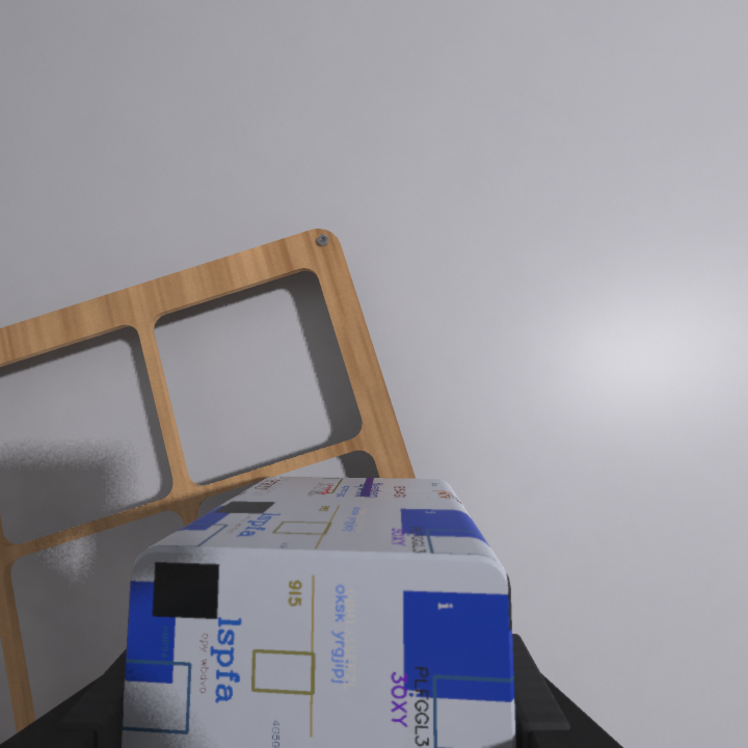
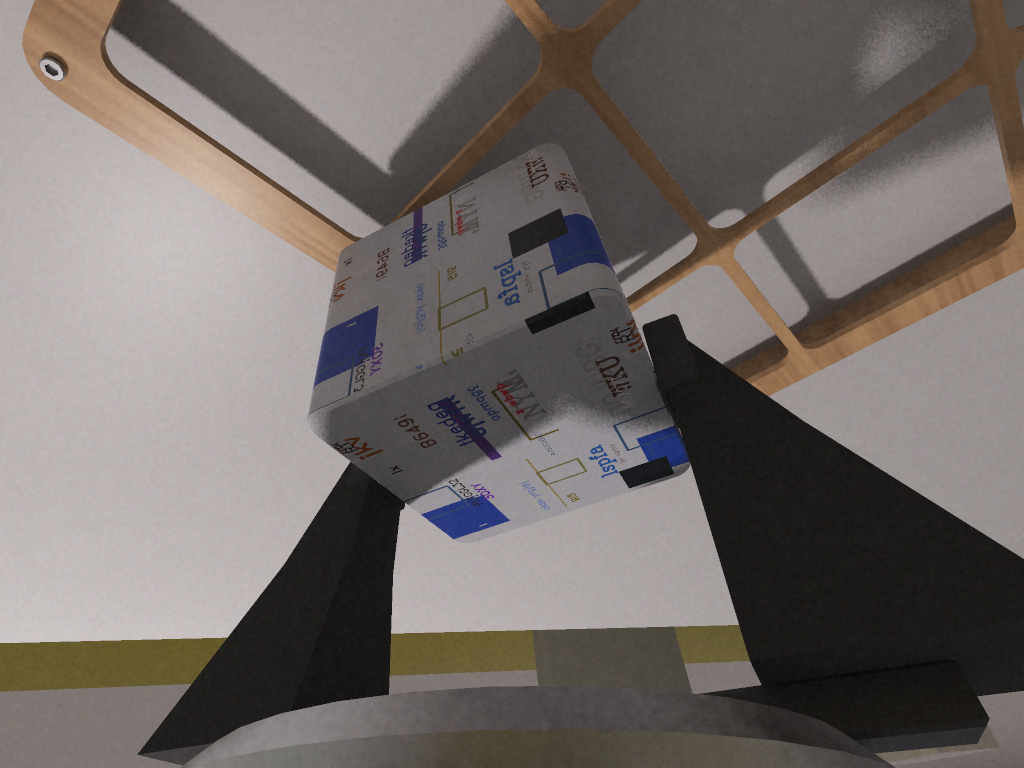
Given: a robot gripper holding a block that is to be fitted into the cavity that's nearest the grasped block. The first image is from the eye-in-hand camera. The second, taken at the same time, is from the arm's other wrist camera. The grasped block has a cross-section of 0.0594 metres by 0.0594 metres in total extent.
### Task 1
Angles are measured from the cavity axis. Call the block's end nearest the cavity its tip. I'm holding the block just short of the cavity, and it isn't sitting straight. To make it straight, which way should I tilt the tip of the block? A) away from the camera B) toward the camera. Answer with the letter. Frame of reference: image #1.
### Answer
A

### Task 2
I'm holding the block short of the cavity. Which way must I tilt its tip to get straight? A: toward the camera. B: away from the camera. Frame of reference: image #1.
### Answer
B

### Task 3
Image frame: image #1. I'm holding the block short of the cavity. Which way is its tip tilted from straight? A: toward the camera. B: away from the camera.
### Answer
A

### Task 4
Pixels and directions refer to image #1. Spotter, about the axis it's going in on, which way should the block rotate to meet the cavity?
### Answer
Counterclockwise

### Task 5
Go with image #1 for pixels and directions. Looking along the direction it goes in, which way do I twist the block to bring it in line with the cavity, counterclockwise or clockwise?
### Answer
Twist it 18° counterclockwise.

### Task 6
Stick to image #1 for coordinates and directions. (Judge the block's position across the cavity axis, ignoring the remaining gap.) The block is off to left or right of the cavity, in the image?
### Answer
Right

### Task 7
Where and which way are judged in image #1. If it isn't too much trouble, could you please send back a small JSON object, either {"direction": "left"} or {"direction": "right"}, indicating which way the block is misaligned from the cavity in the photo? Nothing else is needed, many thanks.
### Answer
{"direction": "right"}
